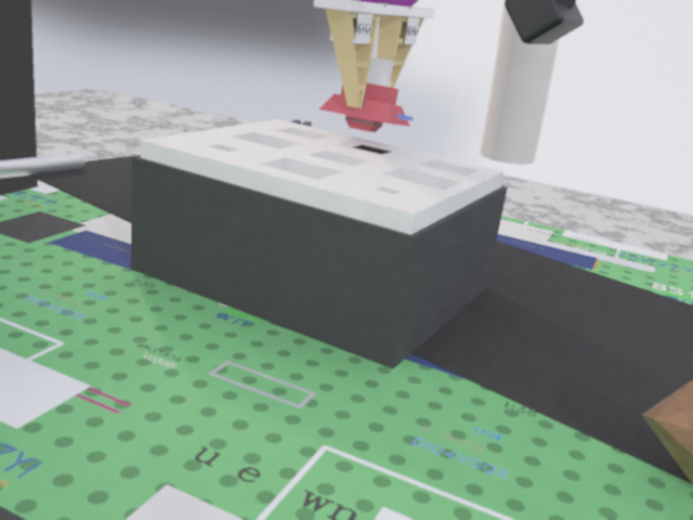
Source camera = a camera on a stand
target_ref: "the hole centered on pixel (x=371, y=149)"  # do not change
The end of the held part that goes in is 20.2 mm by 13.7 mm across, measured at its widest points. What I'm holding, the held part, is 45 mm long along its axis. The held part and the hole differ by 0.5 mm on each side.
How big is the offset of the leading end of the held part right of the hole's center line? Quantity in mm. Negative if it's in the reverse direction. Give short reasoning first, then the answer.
Lower end at (362, 130), hole at (371, 149)
Gap along the axis ≈ 6.4 mm
Pushed straight in, it lands at (361, 140)
Its miss has a component of 11.9 px left
Scale that way ≈ 1.6 px/mm
Offset = 11.9 / 1.6 = 7.4 mm
Answer: -7.4
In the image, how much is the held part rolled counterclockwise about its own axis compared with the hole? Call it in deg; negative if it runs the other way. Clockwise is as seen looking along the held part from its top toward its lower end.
1
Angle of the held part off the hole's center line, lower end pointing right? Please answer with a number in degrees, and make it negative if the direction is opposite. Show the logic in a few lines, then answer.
Lower end at (362, 130)
30 mm back along its center line: (371, 82)
If it were straight, that would be at (368, 82)
The difference has a component of 2.7 px right
At about 1.6 px/mm, that's 2.7 / 1.6 = 1.7 mm
Its top leans asin(1.7 / 30) = 3° that way, so its lower end points left
Answer: -3
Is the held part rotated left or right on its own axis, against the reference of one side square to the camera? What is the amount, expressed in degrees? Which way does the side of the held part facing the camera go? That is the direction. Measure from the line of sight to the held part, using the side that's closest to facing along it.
26° left
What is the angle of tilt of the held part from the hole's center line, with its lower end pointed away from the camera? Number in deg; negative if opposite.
-7
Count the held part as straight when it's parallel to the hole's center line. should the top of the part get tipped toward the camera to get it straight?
yes
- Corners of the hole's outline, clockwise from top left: (350, 147), (362, 144), (392, 151), (381, 154)
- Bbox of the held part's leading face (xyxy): [349, 127, 375, 132]
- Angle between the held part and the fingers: 8°
